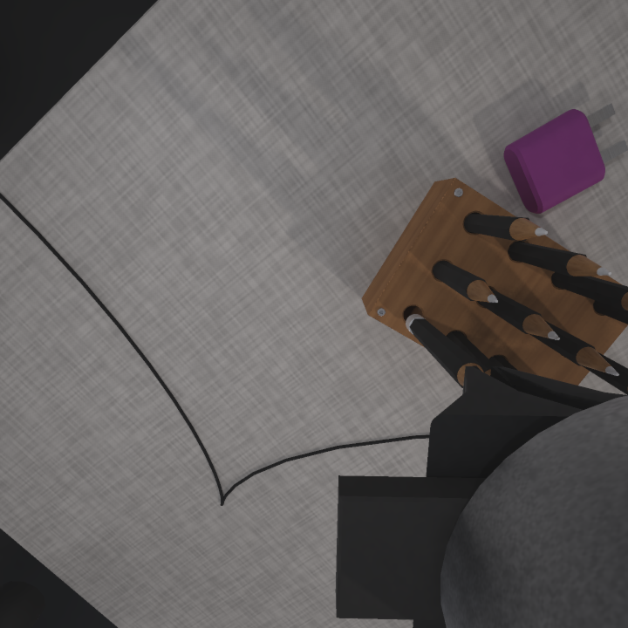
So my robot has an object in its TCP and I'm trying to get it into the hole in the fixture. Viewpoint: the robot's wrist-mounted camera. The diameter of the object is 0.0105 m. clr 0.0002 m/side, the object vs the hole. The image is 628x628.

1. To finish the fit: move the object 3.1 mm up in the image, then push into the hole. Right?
Not yet. Tilt the object's rear end 5° down in the image, pivoting on its leading end. Then make that move, and push it straight in.

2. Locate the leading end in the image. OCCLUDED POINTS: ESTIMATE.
(414, 322)

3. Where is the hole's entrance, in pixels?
(413, 315)

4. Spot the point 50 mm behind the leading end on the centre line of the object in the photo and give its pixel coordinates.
(439, 346)

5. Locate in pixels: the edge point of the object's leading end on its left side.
(407, 322)

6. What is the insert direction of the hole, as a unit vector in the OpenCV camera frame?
[0.01, -0.27, 0.96]

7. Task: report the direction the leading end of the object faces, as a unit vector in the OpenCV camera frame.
[0.01, -0.19, 0.98]

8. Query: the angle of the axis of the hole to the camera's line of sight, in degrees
20°

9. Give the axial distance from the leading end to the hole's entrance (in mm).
4.8 mm

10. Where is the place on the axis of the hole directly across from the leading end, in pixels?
(414, 317)

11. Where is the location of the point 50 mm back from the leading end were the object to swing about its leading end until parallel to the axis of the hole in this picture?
(438, 355)

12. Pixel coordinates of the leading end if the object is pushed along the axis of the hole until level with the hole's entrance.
(412, 320)
